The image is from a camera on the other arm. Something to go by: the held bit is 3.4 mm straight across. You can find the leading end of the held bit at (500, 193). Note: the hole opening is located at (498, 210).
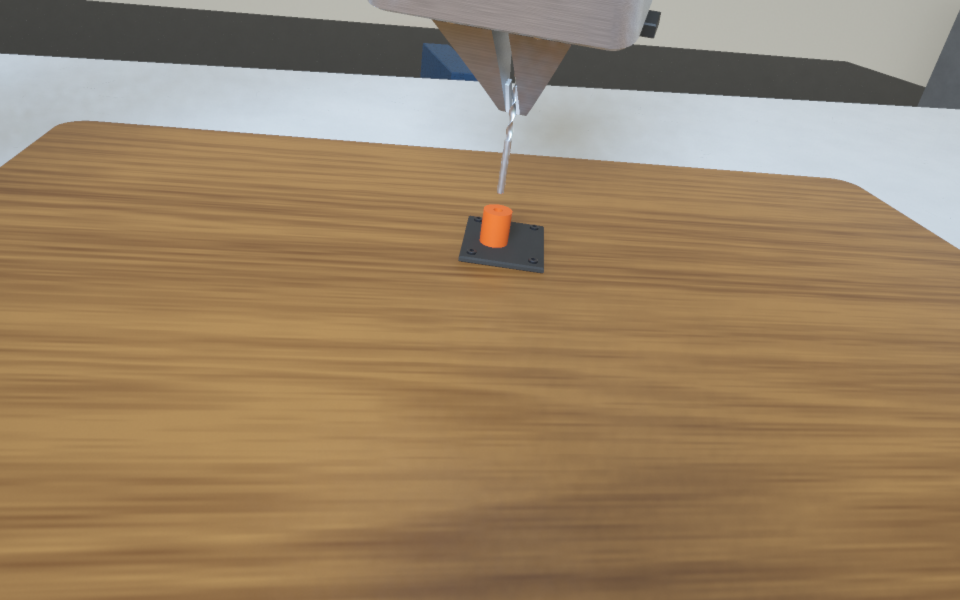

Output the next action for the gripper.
It's lined up and straight, so guide it straight in.
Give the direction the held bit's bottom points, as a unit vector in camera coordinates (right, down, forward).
[-0.13, 0.86, 0.50]
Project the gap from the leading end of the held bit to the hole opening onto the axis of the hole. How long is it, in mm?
8 mm
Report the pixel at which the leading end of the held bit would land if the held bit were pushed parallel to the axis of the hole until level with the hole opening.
(497, 209)
